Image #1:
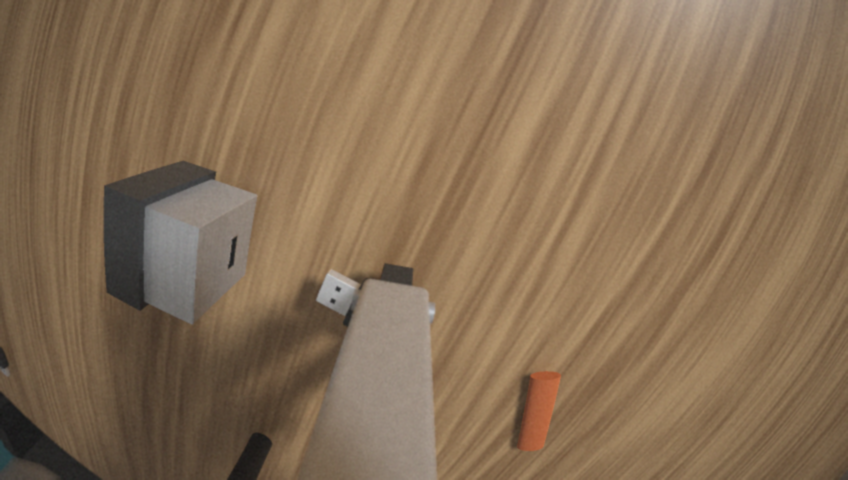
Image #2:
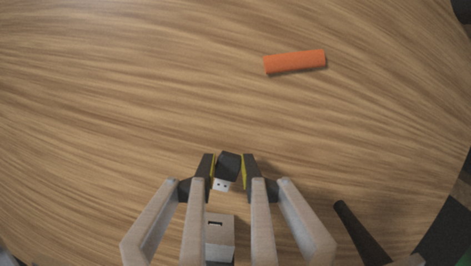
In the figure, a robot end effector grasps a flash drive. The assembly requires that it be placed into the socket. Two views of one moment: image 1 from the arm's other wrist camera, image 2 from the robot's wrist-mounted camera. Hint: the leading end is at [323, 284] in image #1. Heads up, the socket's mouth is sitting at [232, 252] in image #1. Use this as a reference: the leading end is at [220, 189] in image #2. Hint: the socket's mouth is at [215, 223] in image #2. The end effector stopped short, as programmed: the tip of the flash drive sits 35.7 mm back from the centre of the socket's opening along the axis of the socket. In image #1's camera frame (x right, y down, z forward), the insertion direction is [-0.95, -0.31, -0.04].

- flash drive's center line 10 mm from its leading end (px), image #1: [348, 298]
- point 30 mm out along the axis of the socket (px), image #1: [307, 280]
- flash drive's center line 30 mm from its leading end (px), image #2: [231, 157]
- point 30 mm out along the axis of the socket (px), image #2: [219, 195]
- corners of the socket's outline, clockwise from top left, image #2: [208, 220], [222, 222], [222, 226], [207, 224]
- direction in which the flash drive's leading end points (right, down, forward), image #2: [-0.29, 0.90, 0.33]
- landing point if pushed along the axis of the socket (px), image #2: [215, 222]
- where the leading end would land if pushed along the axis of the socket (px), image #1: [233, 252]
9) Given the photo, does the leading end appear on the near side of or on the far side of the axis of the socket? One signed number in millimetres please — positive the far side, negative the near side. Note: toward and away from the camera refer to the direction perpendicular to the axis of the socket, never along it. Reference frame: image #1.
+0.9
